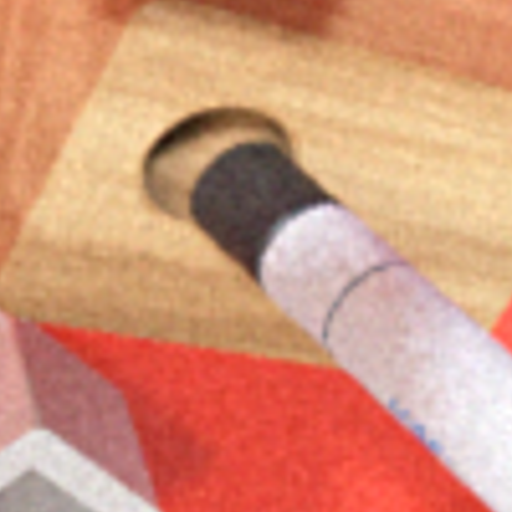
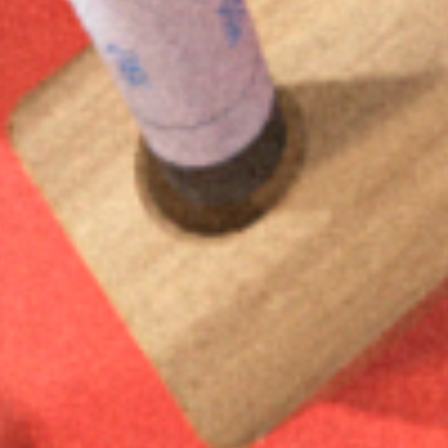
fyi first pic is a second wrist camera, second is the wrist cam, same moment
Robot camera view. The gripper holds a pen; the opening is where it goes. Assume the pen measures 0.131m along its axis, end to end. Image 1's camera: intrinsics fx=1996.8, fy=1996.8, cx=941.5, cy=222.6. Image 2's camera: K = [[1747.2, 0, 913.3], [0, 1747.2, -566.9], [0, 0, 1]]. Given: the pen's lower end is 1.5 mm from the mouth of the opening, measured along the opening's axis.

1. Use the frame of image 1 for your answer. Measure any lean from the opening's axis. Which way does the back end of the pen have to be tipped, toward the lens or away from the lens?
Toward the lens

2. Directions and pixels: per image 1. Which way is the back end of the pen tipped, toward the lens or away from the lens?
Away from the lens

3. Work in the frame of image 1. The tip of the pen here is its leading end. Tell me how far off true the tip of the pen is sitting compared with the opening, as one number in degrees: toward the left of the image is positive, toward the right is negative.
17.5°

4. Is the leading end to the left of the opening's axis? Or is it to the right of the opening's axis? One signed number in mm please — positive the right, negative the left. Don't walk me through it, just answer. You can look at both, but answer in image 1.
+0.7

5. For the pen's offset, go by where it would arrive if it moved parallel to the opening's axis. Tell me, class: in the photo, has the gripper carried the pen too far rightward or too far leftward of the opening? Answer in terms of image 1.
It has carried it too far rightward.
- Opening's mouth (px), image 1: (221, 171)
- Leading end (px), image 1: (234, 183)
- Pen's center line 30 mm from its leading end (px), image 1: (422, 355)
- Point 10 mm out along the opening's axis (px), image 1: (247, 236)
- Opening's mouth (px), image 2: (221, 154)
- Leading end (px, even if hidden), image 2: (226, 146)
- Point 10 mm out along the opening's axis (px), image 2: (187, 155)
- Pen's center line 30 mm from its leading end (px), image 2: (177, 31)
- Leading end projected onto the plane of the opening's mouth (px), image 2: (231, 146)
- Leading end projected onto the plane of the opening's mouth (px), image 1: (230, 173)

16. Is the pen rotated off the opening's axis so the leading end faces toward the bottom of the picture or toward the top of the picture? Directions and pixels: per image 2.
Down
